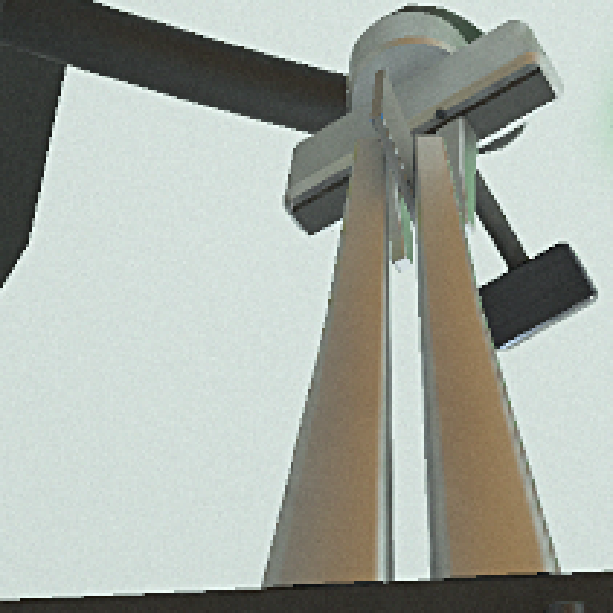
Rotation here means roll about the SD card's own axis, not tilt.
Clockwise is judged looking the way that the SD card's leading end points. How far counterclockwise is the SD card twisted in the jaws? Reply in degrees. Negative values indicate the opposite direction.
19
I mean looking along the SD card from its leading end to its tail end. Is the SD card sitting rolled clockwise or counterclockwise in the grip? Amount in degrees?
19 degrees clockwise
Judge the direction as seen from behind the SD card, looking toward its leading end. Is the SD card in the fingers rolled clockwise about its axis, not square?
no
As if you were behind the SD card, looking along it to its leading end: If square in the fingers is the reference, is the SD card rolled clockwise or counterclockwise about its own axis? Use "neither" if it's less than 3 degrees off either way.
counterclockwise
